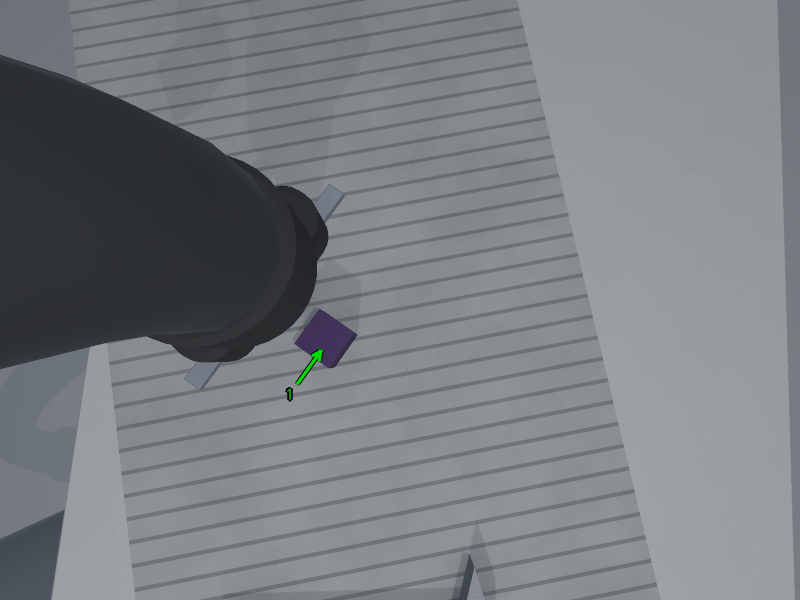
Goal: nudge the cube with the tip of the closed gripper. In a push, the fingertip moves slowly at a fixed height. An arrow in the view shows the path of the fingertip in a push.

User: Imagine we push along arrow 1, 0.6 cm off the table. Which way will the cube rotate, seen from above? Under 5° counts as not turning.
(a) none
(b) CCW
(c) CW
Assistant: a
